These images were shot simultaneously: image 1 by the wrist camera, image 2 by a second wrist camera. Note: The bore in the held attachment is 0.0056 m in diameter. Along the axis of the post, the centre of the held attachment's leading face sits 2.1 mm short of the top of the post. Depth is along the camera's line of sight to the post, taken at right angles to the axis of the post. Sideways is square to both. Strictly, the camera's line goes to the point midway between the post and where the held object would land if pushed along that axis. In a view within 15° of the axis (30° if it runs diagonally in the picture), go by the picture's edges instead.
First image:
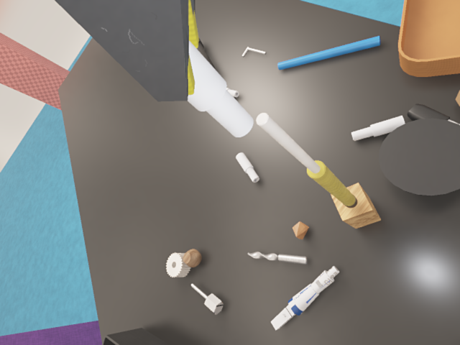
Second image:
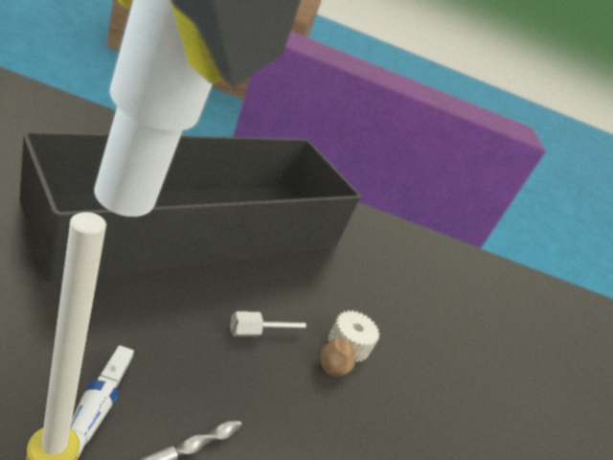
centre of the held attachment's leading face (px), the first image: [242, 126]
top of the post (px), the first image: [261, 118]
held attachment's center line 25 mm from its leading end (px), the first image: [200, 84]
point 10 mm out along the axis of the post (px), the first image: [248, 106]
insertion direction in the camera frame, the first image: [0.57, 0.32, 0.76]
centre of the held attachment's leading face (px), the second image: [125, 196]
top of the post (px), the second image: [88, 221]
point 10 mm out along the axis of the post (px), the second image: [96, 170]
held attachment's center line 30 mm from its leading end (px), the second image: [175, 42]
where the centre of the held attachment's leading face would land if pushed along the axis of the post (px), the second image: [123, 206]
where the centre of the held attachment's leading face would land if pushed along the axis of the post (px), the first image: [245, 128]
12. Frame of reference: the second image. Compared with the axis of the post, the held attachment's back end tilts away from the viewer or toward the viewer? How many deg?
toward, 6 degrees
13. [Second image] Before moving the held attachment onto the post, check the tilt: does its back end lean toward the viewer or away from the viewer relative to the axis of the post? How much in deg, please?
toward, 6 degrees
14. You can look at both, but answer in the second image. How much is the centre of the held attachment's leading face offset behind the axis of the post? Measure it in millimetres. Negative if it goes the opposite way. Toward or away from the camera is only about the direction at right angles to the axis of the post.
5.8
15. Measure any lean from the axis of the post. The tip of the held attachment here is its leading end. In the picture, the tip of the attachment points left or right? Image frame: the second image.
left
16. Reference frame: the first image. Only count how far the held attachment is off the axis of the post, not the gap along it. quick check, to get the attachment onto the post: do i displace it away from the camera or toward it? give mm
toward the camera, 3.0 mm
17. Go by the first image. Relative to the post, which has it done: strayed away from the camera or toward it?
away
